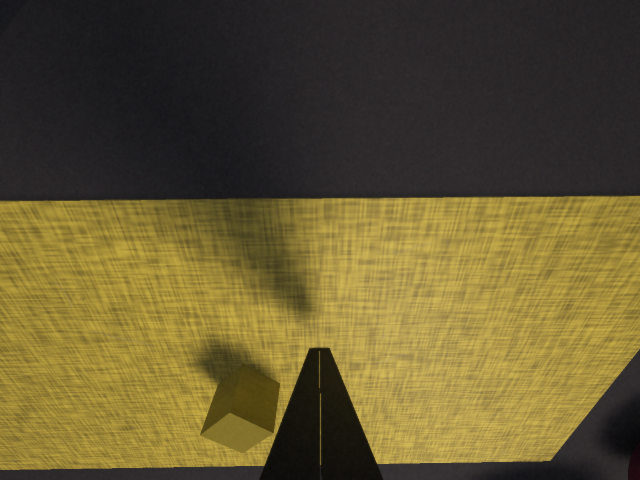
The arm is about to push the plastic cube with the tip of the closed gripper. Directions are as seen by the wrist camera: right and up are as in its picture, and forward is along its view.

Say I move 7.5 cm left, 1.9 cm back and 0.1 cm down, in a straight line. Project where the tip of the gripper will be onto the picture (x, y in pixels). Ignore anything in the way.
(137, 378)

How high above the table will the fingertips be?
3.3 cm

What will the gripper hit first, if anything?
Nothing

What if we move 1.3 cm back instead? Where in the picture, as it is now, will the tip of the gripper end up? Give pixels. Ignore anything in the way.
(319, 368)

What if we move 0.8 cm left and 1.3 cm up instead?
(303, 327)

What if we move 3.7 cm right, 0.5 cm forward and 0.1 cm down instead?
(393, 351)

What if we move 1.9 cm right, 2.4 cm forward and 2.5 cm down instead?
(352, 379)

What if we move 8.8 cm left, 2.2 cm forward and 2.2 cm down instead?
(166, 375)

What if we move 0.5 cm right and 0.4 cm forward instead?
(328, 351)
